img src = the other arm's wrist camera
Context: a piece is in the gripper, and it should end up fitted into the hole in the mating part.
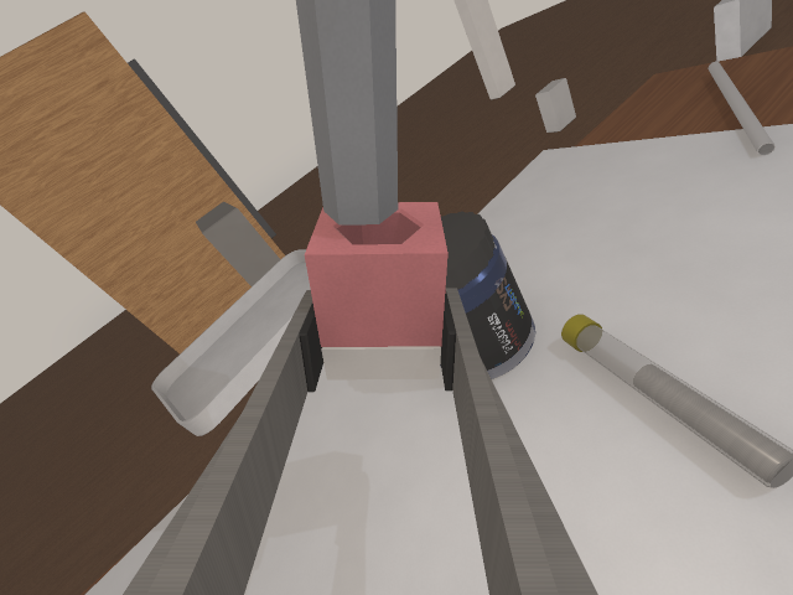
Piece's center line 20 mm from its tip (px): (355, 129)
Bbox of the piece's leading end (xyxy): [325, 197, 395, 225]
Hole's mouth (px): (378, 225)
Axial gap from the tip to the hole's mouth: 4.0 mm
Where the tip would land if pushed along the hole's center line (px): (362, 224)
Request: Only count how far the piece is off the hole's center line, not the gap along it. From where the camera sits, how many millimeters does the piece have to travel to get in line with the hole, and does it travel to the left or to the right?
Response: 4.4 mm, to the right
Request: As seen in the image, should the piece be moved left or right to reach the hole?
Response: Right
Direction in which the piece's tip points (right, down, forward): [0.01, 0.80, 0.59]
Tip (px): (361, 210)
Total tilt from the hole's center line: 0°
